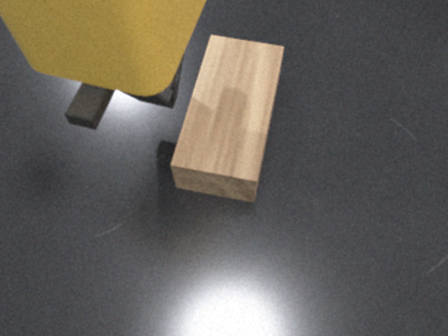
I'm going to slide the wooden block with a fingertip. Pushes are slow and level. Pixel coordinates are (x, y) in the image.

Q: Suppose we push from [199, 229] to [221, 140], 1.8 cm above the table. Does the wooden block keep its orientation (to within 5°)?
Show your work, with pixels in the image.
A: In the image, it goes mostly up.
The center of mass is at [231, 115]. Projected to the push's height, it's at [231, 106].
The push's line passes through the center of mass.
Pushing up, through the center of mass, slides it with almost no turn.
Answer: Yes.
